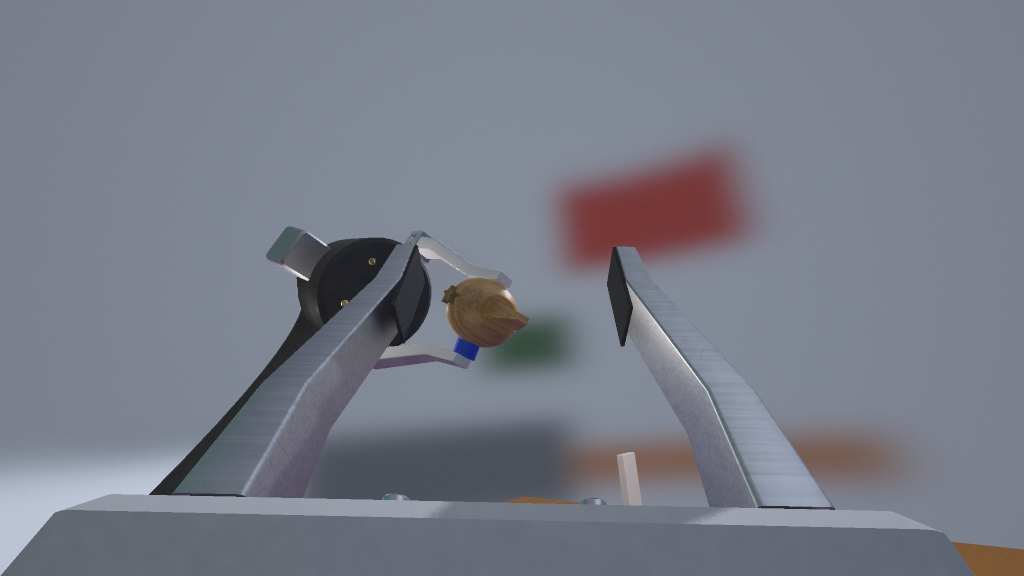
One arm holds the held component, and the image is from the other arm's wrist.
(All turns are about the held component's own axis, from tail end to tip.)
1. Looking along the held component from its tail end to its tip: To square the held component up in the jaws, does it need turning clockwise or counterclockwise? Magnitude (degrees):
6.3° counterclockwise
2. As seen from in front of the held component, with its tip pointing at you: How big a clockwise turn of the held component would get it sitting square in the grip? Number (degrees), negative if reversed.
6.3
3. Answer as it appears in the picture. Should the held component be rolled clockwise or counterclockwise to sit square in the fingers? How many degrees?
6.3° clockwise
